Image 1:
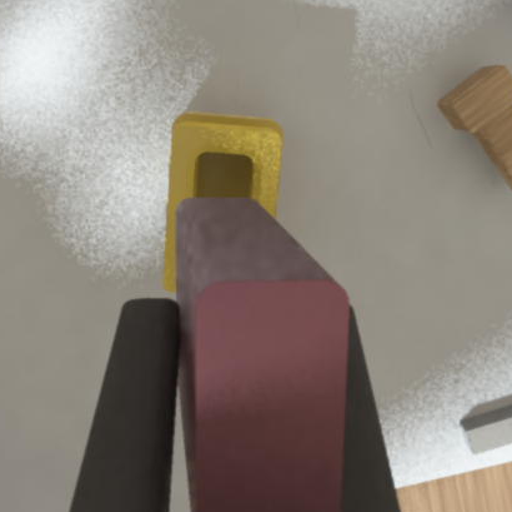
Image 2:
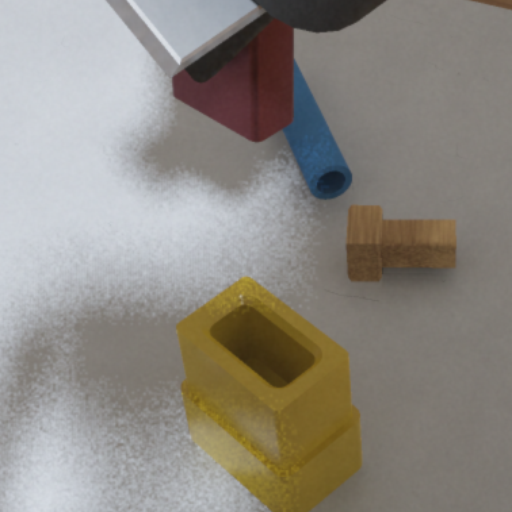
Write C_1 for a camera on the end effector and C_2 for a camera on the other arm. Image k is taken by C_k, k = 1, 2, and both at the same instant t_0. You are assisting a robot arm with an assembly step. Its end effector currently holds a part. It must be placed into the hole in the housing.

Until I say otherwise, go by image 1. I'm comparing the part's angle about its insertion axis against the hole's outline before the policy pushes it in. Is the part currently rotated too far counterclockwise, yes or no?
Yes.
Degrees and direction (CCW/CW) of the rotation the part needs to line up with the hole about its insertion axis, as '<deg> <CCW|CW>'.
4.2 CW
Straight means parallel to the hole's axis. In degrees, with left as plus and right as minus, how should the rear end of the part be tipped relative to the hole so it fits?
+6.0°
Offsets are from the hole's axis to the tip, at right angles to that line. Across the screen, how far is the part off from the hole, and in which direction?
1 mm to the right
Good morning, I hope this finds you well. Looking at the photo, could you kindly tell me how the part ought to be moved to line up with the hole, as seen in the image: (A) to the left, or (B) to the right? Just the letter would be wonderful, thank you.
A
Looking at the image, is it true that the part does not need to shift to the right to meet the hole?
Yes
